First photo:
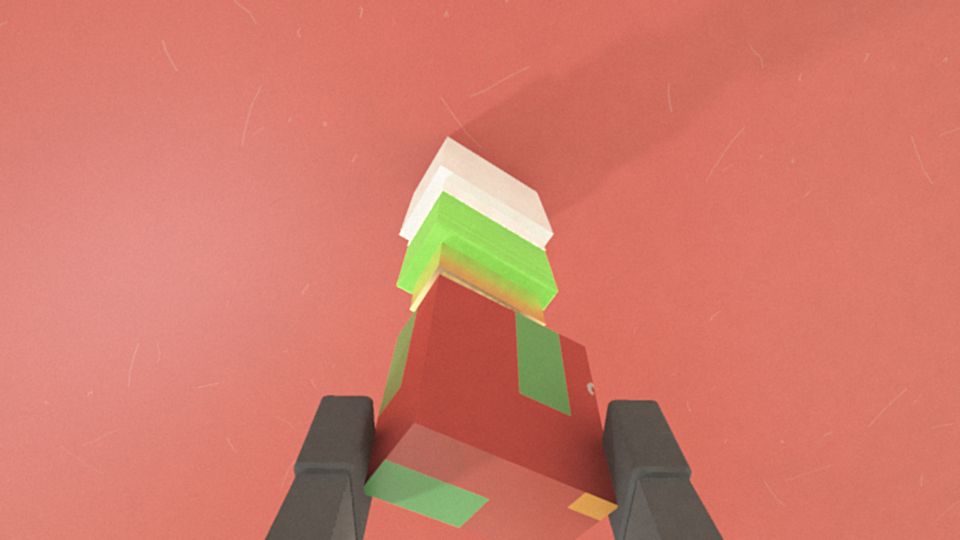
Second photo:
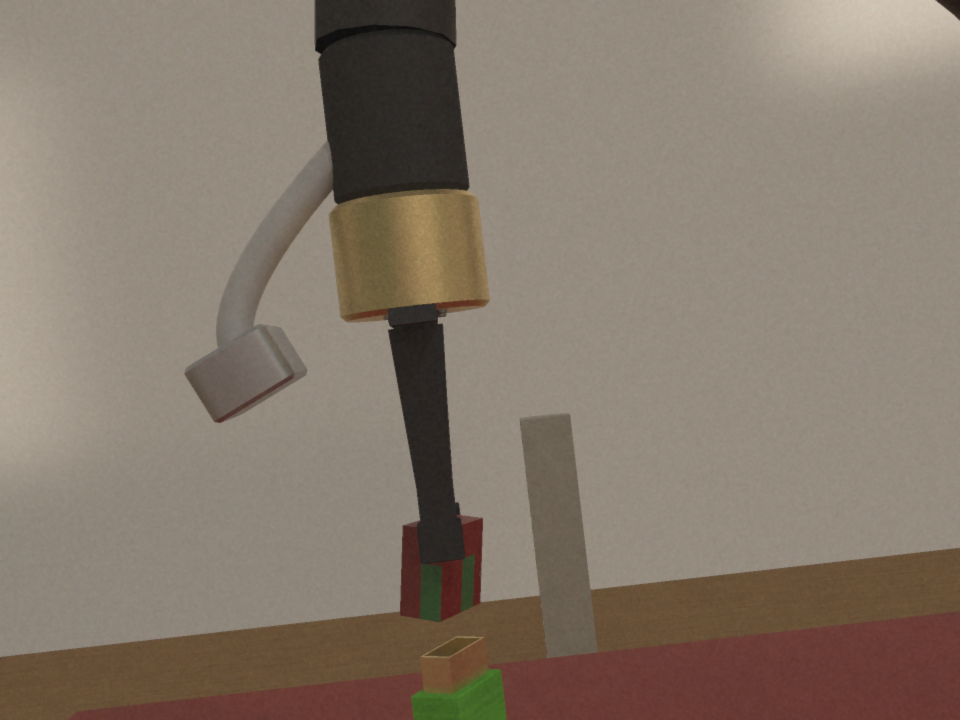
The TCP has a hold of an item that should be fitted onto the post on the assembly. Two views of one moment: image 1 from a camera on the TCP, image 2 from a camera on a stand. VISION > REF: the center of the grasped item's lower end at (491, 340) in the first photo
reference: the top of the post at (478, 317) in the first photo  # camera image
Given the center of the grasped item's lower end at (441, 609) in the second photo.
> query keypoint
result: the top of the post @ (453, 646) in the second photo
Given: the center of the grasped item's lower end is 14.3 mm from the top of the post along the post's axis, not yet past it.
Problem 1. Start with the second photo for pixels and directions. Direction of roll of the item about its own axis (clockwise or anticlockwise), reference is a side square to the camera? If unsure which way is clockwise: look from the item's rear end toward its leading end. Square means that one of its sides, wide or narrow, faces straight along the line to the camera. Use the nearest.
Clockwise
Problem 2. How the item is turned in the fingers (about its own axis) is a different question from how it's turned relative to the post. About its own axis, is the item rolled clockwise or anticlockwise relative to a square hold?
Clockwise
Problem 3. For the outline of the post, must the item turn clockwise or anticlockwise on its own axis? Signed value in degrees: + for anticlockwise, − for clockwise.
-1
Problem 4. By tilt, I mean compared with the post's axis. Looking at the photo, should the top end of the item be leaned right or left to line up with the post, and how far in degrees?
Left, 8°
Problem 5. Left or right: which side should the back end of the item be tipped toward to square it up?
Left
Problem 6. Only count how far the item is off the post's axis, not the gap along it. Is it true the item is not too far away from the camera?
No
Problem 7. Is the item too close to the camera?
No.
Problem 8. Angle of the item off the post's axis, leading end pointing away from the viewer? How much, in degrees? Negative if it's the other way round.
2
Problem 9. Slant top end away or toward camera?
away
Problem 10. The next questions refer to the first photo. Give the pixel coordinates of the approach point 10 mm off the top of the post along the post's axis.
(478, 341)
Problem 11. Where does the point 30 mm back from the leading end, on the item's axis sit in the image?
(489, 472)
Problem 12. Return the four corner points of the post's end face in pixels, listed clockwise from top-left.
(438, 265), (545, 324), (514, 364), (409, 309)
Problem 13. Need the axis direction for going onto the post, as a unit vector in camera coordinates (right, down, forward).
[-0.01, -0.42, 0.91]
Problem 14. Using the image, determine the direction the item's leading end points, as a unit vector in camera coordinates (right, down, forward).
[0.03, -0.55, 0.84]
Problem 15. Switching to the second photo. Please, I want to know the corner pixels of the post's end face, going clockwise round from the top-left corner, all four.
(419, 657), (456, 636), (484, 636), (449, 657)
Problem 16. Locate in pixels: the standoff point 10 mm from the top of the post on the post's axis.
(450, 620)
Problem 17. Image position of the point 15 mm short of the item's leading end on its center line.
(442, 571)
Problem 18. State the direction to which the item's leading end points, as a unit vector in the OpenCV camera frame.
[-0.03, 1.00, 0.03]
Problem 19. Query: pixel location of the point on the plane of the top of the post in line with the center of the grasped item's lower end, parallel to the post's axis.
(445, 646)
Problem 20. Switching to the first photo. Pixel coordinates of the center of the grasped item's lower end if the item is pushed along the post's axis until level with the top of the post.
(489, 305)
